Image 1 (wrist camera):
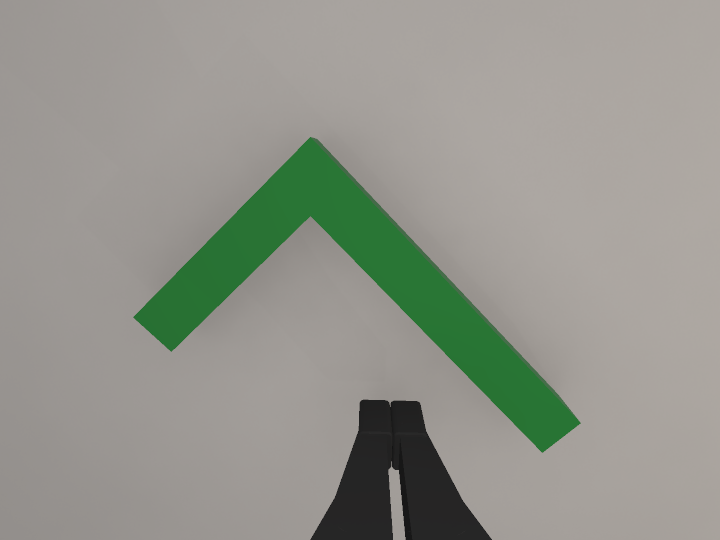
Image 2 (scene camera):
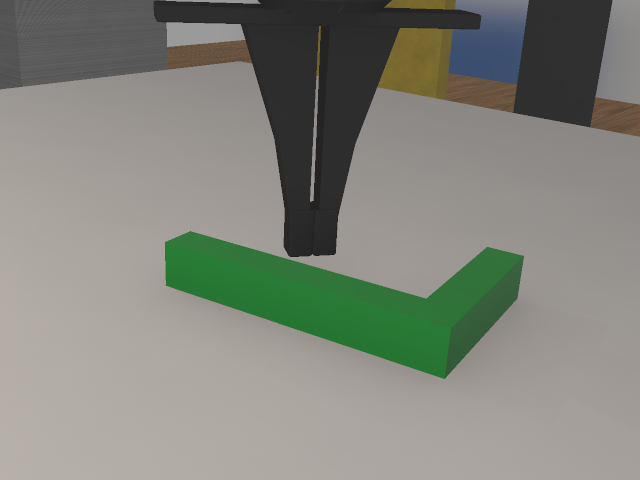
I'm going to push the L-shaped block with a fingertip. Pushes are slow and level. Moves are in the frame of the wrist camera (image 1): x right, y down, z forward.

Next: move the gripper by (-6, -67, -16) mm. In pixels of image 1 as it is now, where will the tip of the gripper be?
(374, 225)

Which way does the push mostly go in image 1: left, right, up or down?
up

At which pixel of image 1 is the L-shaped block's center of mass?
(363, 285)

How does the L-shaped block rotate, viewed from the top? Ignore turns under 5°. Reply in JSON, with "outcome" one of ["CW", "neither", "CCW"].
{"outcome": "CCW"}

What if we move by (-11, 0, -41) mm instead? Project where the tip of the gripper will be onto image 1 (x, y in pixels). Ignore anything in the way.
(358, 463)

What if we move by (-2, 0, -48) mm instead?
(392, 473)

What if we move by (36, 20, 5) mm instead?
(487, 466)

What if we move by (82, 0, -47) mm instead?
(717, 471)
